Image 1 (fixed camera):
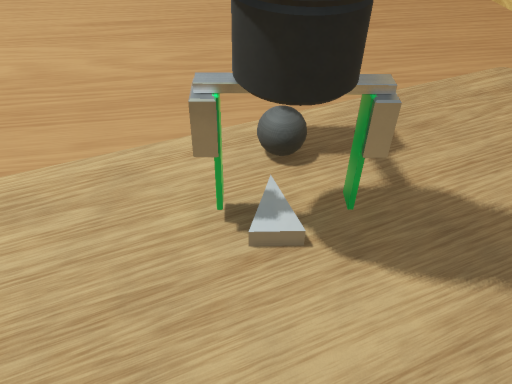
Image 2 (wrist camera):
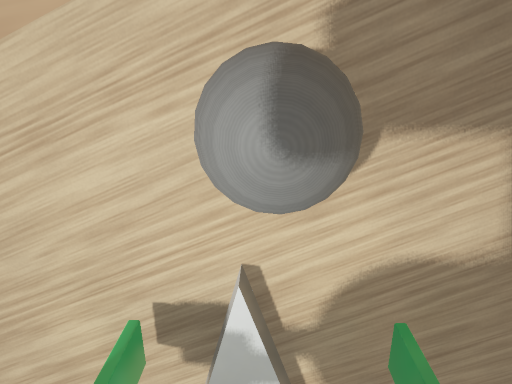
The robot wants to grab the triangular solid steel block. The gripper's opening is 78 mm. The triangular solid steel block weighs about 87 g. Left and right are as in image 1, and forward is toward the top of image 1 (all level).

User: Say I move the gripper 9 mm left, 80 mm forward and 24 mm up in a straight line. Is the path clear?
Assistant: Yes
